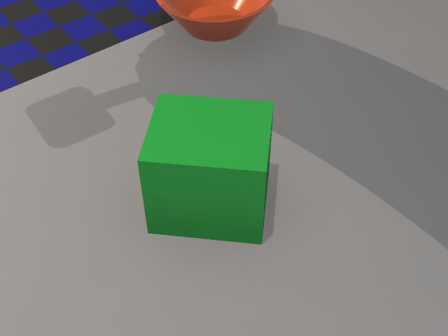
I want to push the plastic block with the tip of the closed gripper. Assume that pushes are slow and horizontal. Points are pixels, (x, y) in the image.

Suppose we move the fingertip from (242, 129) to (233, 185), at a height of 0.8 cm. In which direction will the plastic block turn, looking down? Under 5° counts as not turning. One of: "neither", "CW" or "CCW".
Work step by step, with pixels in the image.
In the image, it goes mostly down.
The center of mass is at (209, 168). Projected to the push's height, it's at (210, 193).
The push's line passes right of the center of mass.
Pushing down, right of the center of mass, turns it clockwise.
Answer: CW
